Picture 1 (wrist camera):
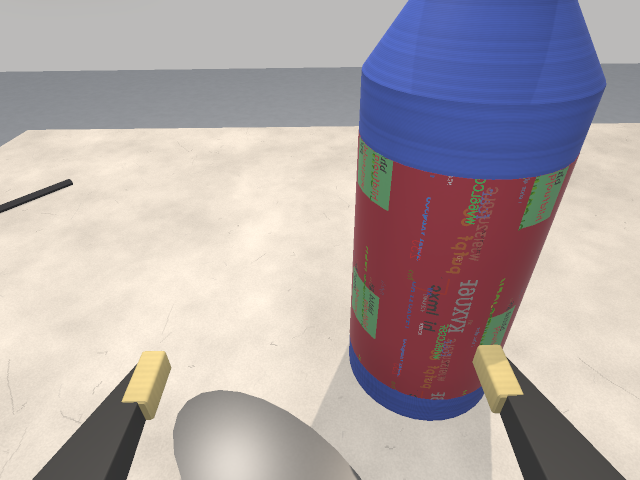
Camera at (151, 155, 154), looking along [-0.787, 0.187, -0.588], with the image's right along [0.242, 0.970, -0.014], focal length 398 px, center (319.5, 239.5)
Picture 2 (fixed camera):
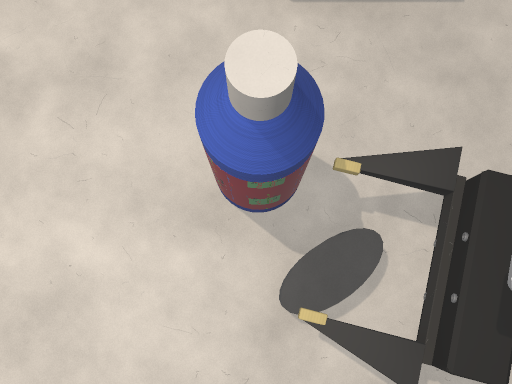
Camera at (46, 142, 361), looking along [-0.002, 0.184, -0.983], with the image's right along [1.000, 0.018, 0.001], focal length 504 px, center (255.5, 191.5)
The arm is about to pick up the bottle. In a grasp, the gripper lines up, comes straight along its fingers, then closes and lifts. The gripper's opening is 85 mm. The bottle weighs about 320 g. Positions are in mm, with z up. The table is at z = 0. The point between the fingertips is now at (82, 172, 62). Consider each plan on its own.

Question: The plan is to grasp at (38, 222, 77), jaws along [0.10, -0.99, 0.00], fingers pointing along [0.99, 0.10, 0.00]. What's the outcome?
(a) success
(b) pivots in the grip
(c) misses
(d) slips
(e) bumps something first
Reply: a

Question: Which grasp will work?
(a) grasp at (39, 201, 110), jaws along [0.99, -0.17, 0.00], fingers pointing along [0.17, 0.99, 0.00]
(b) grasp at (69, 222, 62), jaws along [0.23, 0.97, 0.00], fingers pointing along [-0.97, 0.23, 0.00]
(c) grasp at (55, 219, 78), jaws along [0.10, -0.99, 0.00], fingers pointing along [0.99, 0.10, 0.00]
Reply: (c)

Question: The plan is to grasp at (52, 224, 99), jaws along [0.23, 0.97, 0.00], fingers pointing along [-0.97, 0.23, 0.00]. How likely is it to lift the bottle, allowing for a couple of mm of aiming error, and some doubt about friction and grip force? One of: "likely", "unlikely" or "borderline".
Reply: likely

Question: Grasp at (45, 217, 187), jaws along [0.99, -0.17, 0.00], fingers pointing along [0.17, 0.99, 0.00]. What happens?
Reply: The fingers miss it, and close on air.

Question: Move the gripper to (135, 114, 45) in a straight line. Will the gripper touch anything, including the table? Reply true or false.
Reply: false

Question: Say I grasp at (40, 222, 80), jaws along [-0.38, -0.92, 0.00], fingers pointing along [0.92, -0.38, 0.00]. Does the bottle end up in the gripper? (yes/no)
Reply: yes

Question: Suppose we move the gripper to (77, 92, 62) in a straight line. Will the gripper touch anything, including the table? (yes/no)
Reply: no

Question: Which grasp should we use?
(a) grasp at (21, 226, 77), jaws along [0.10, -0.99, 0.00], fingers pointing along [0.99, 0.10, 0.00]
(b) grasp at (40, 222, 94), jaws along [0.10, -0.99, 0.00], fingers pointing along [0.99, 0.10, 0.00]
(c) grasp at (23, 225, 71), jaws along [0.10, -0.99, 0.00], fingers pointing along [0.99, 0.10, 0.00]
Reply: (b)

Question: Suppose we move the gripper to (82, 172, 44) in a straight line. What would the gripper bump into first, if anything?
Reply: Nothing

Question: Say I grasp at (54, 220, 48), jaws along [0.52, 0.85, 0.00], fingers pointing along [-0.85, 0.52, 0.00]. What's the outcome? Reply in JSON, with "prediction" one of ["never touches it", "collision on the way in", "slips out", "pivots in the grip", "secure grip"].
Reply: {"prediction": "collision on the way in"}
